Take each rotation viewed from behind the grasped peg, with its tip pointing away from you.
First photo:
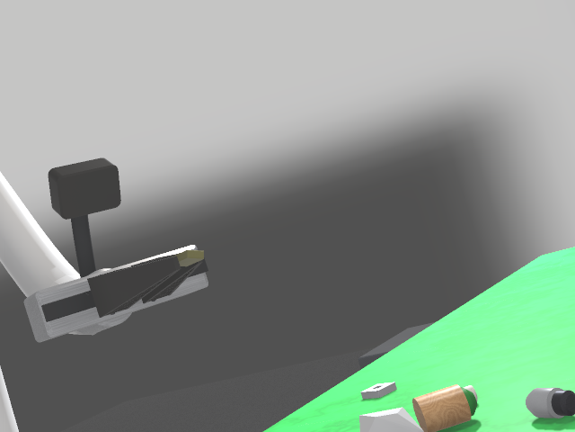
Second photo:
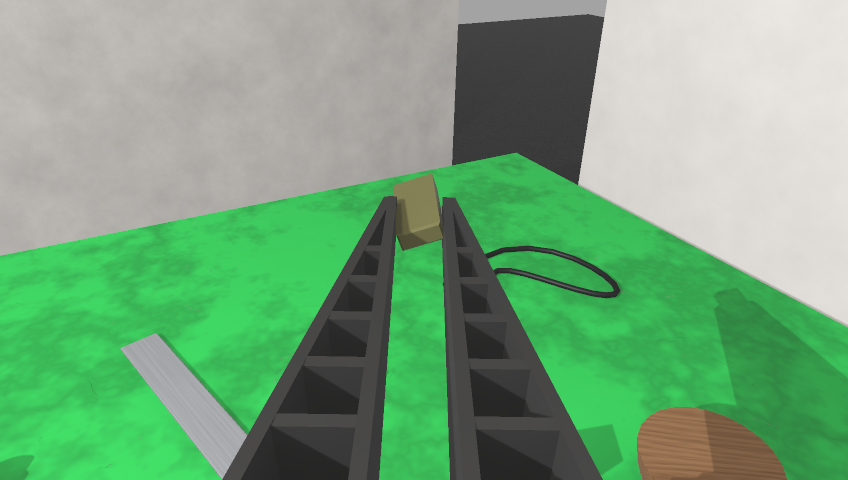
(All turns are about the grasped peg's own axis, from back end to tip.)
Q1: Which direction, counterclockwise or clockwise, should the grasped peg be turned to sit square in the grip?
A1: clockwise
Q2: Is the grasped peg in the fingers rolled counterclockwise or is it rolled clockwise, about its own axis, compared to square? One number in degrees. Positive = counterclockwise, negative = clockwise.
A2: 19
